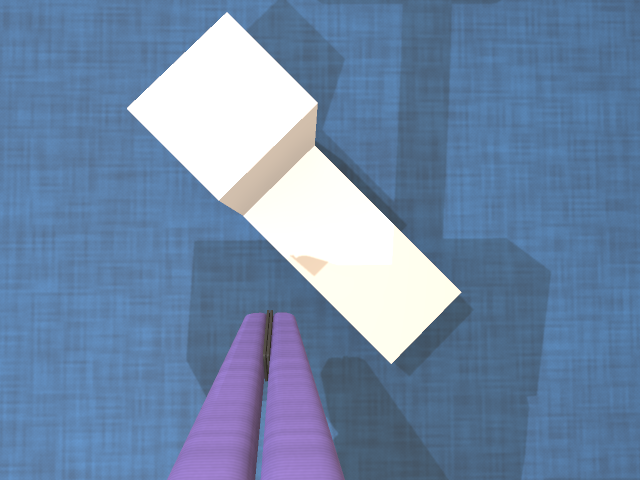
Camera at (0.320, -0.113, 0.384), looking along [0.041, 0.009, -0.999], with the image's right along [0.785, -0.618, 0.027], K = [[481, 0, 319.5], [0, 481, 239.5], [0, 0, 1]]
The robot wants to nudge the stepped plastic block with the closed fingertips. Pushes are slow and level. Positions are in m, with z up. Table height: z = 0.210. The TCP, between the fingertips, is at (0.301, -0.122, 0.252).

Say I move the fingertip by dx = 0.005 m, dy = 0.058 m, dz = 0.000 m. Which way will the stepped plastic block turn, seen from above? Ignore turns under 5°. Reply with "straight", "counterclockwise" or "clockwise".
straight

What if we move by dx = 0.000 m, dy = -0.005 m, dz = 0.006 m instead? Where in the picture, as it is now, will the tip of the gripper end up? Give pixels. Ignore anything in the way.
(282, 343)

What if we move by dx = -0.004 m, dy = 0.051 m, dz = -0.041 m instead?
(182, 201)

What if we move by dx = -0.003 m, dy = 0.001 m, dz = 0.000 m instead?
(260, 327)

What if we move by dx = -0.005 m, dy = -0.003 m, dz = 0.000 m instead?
(262, 344)
